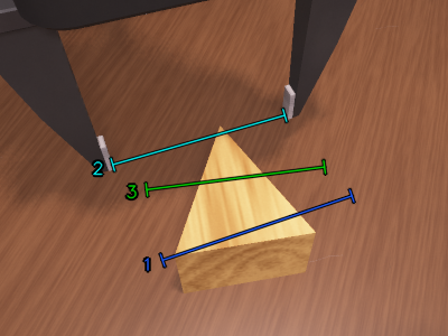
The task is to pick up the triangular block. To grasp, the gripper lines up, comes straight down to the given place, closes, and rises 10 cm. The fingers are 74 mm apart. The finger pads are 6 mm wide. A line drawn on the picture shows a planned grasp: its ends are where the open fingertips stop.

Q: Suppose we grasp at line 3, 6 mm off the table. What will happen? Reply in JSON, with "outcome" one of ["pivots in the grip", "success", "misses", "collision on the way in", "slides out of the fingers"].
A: {"outcome": "success"}
